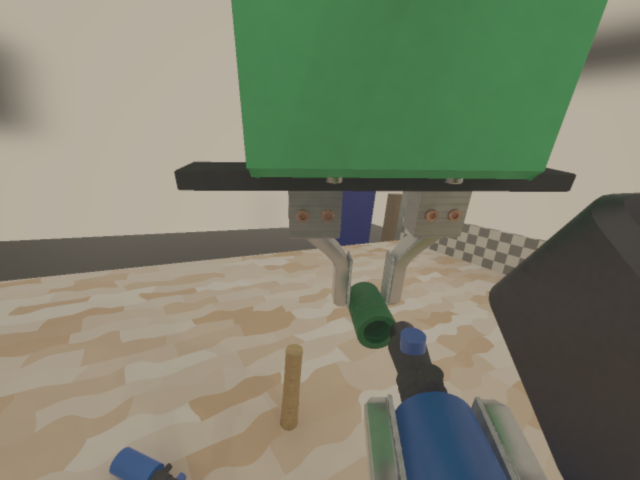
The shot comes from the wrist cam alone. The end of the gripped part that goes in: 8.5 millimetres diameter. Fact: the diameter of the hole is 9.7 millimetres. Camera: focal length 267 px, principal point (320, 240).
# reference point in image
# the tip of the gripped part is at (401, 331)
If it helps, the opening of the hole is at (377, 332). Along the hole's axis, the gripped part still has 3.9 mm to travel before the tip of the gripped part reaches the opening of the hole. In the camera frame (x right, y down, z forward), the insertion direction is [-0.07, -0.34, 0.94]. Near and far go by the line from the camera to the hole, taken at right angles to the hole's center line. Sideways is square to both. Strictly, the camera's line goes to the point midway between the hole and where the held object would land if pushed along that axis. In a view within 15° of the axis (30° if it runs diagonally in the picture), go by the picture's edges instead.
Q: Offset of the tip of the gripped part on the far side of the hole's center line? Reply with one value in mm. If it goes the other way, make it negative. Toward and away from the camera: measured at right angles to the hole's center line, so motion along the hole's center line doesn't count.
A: -0.1
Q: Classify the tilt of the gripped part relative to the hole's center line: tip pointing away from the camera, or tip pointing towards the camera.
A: Away
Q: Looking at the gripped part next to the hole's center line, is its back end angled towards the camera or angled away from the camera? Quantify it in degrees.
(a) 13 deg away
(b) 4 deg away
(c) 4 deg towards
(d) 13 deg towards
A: c
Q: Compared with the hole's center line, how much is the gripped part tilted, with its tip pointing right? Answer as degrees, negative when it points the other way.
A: +7
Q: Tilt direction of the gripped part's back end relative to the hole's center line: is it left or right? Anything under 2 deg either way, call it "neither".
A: Left
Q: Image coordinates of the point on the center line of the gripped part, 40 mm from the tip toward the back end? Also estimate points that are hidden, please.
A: (449, 471)
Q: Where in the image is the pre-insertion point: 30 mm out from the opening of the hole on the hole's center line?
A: (412, 416)
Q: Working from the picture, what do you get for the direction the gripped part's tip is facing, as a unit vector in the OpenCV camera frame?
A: [0.07, -0.33, 0.94]
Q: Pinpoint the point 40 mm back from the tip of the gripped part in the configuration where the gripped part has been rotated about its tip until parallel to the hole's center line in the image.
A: (479, 472)
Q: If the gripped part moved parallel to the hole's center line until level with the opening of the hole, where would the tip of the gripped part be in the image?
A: (397, 323)
